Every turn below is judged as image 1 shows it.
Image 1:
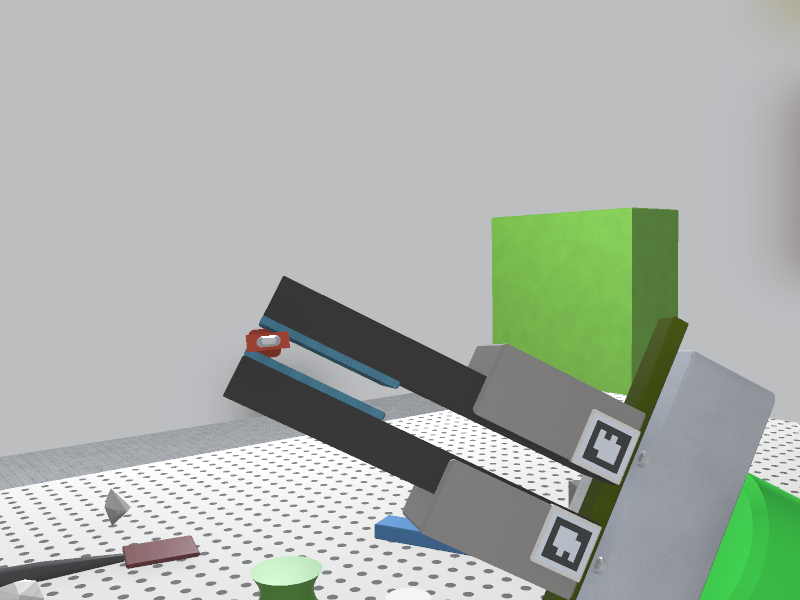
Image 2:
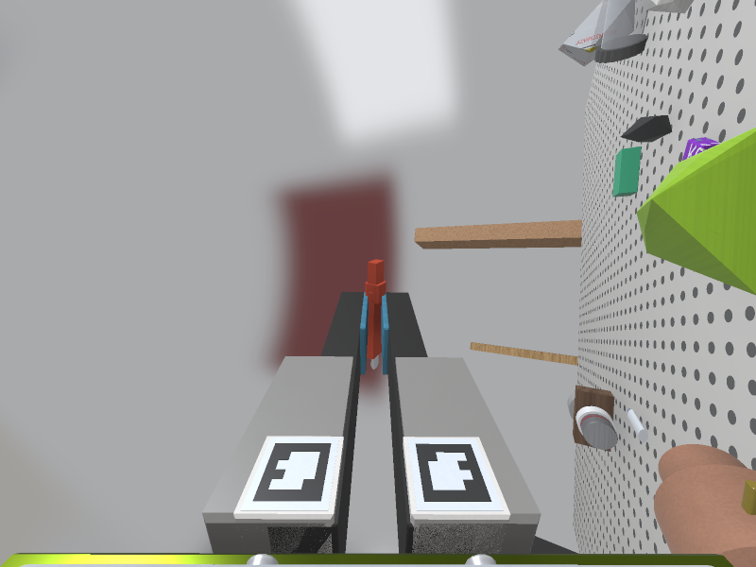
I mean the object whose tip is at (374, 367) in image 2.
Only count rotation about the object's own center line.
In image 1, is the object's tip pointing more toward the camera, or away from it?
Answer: Toward
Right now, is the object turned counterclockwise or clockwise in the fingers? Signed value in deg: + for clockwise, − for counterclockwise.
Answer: -32
